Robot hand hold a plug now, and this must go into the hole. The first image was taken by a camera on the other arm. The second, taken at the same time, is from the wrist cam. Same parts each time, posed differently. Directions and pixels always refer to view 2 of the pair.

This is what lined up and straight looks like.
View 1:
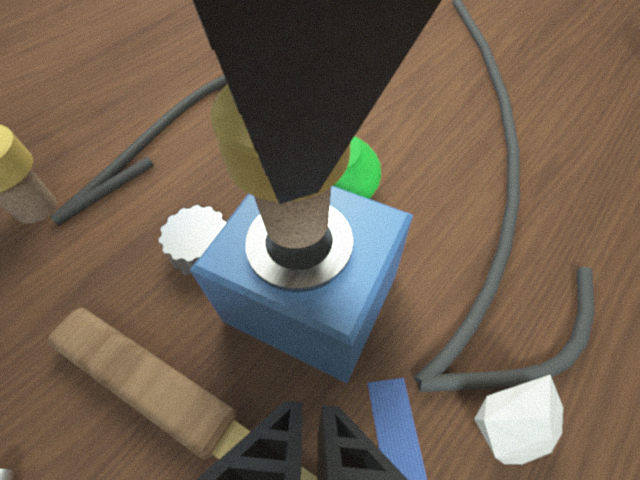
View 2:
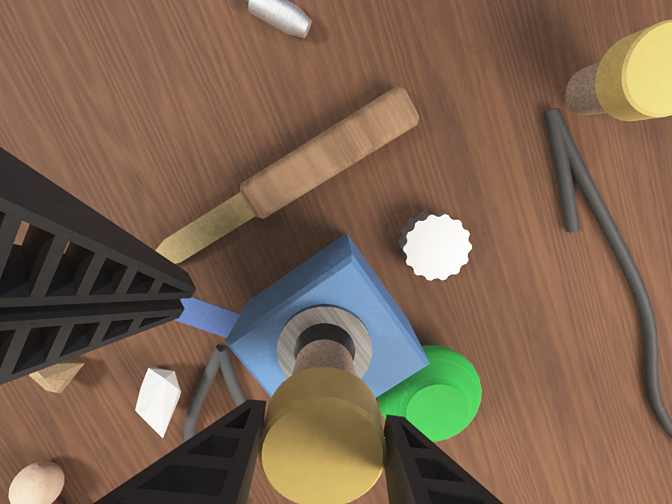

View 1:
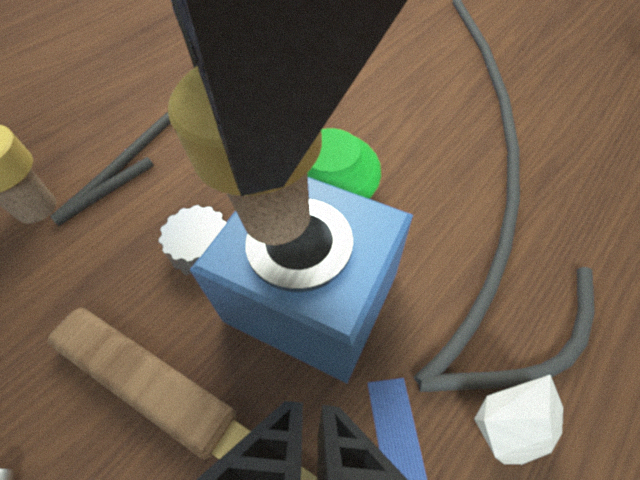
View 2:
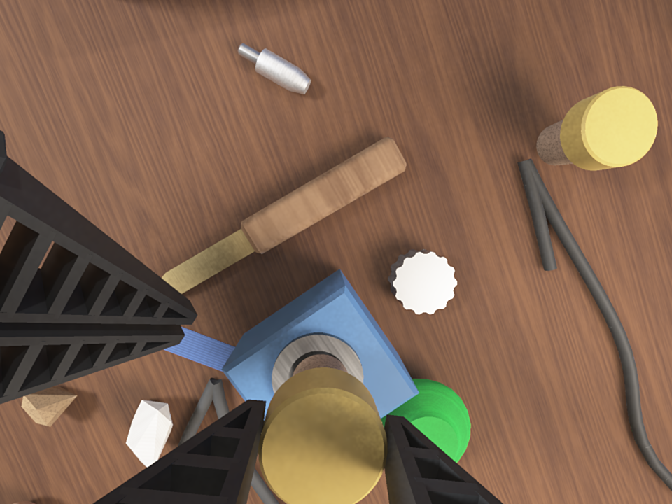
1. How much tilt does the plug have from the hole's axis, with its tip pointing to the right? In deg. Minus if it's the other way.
-0.9
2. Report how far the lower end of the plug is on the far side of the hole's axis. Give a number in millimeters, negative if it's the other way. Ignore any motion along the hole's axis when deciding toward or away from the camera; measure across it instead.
-6
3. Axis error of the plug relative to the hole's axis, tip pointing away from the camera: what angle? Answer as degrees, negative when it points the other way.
2.6
